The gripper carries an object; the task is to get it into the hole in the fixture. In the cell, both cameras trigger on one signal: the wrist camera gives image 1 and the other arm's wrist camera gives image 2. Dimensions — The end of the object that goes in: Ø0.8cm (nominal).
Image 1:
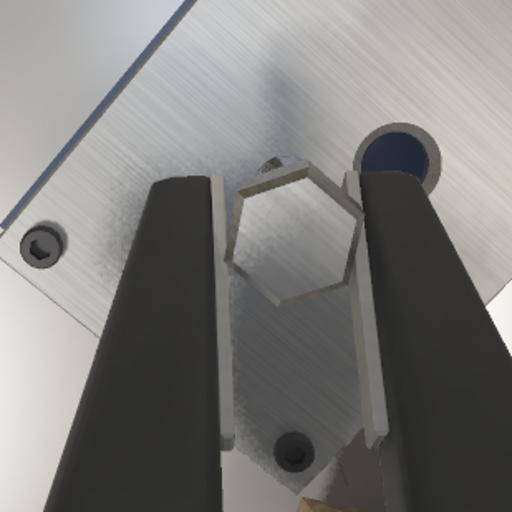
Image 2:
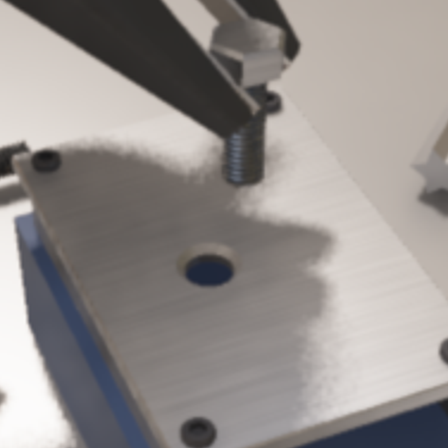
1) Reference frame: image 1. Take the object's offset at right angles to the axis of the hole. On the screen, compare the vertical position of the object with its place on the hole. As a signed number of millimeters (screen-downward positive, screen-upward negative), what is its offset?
+1.1 mm

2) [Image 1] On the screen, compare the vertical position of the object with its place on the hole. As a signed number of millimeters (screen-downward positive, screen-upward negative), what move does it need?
-1.1 mm

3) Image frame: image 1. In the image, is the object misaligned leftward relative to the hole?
Yes

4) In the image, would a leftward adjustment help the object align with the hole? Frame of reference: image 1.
No

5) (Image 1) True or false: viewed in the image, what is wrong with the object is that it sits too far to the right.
False

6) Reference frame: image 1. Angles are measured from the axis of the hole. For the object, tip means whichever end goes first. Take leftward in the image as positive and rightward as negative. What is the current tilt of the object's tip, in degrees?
-4°

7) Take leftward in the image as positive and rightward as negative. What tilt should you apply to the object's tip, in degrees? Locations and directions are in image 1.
4°

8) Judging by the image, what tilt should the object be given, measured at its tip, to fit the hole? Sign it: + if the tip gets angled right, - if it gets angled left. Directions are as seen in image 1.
-4°
